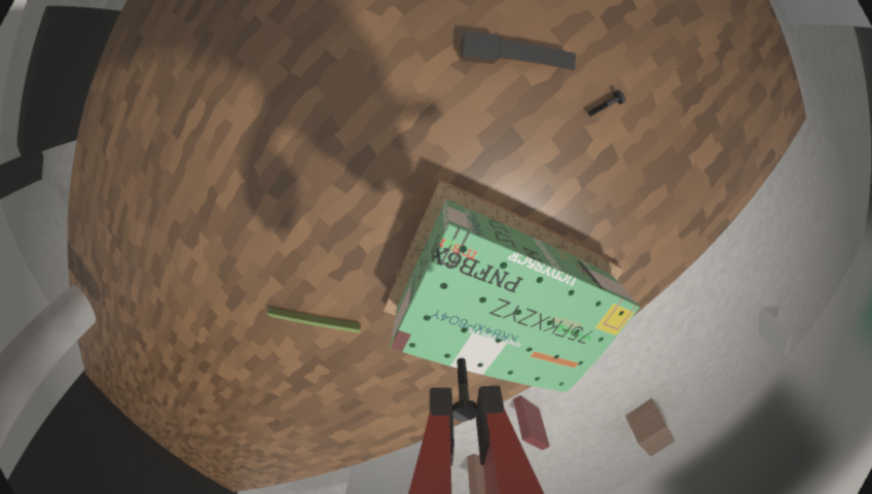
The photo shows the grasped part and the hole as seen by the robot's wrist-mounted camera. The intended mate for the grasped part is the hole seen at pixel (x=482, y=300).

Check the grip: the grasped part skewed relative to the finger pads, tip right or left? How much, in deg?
right, 1 degree

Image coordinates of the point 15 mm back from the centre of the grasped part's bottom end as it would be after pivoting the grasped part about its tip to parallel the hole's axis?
(463, 387)

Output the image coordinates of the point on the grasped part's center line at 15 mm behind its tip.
(463, 386)

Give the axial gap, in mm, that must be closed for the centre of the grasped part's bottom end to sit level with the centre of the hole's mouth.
42.9 mm

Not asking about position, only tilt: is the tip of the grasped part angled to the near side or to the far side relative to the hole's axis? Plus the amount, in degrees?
far side, 3 degrees

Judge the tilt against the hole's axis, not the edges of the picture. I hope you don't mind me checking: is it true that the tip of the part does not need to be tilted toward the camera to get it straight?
No

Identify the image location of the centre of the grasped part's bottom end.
(461, 360)

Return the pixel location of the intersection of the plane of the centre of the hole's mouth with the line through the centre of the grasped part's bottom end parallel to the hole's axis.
(456, 302)

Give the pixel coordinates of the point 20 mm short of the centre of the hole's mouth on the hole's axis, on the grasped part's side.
(488, 323)

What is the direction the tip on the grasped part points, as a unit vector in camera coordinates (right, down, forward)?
[0.01, -0.38, 0.92]
